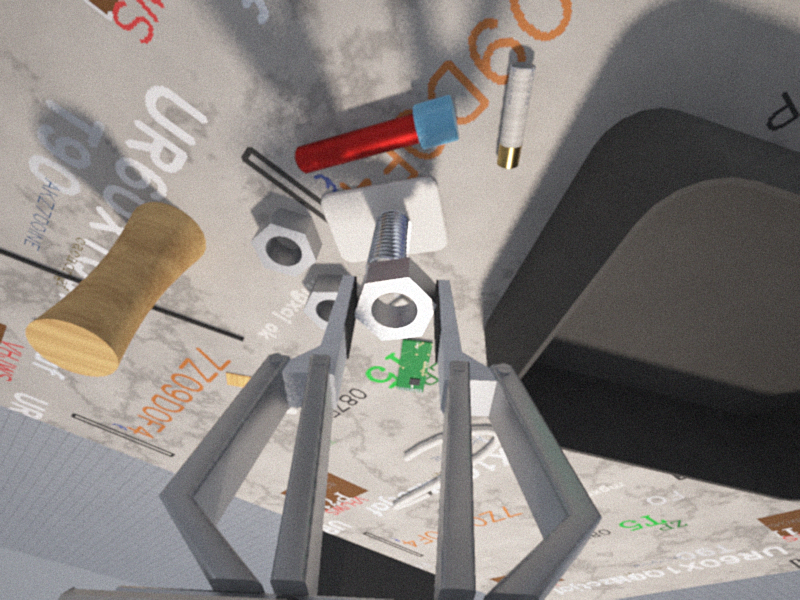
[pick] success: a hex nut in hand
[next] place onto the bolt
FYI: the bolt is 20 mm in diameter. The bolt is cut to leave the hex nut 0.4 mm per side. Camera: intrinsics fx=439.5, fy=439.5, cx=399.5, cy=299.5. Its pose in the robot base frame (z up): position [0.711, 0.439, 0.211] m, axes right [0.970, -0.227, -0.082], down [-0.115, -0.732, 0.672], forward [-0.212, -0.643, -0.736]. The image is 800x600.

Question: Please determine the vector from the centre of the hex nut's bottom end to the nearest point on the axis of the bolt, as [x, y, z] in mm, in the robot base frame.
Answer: [-5.8, 2.5, 0.0]
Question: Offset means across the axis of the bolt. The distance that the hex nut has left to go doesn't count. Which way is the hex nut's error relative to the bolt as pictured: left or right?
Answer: Right
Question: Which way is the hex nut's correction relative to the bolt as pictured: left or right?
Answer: Left
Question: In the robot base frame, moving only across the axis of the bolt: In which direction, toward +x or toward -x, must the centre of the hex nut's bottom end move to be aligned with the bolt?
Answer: -x
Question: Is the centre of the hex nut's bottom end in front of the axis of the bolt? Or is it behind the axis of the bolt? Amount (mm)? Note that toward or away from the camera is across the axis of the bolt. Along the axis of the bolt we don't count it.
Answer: 0 mm
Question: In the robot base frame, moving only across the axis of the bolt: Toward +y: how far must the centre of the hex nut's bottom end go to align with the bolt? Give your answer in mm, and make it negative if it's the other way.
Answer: +2
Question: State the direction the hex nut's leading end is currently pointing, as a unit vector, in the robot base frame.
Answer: [-0.07, -0.08, -0.99]
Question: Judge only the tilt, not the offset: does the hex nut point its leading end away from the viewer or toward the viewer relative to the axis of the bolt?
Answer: Away
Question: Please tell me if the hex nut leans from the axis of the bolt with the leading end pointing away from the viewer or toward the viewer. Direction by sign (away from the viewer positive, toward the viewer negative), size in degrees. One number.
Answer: +6
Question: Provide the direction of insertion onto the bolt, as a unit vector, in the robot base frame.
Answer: [0.00, 0.00, -1.00]
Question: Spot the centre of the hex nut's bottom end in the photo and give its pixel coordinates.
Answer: [396, 288]
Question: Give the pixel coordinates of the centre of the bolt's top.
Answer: [385, 273]
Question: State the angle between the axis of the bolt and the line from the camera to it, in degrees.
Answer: 39°
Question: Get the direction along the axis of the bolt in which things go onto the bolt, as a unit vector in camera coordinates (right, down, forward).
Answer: [0.08, -0.67, 0.74]
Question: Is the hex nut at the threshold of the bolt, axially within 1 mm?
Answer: No
